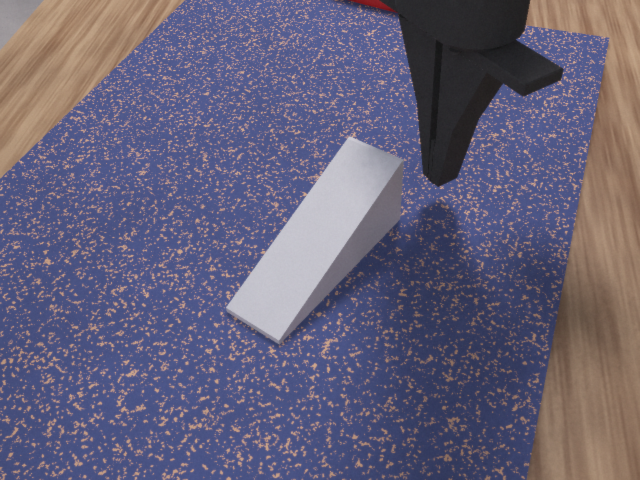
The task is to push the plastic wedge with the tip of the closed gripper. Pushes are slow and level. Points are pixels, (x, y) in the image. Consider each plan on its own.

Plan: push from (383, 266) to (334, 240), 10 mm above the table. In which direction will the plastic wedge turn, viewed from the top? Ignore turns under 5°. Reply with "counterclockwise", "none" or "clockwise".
clockwise

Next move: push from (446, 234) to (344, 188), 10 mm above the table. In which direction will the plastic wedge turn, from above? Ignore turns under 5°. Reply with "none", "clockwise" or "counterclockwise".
counterclockwise

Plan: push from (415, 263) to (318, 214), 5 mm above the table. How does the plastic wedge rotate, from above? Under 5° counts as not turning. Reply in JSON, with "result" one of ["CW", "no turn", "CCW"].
{"result": "CCW"}

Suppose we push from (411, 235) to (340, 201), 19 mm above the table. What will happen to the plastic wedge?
It slides, and turns counterclockwise by about 25° (seen from above).

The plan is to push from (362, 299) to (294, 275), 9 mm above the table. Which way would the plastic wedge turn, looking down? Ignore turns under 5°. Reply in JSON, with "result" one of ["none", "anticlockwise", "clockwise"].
{"result": "clockwise"}

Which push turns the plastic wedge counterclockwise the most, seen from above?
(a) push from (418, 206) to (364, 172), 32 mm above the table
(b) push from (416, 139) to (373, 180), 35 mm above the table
(a)

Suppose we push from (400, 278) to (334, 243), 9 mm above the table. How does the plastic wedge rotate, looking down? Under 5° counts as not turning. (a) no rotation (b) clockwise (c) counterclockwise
b

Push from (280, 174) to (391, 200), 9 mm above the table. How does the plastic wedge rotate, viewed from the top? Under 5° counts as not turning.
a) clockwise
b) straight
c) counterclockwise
a

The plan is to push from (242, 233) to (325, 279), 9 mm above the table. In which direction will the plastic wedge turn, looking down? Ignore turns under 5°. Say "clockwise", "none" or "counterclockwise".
counterclockwise
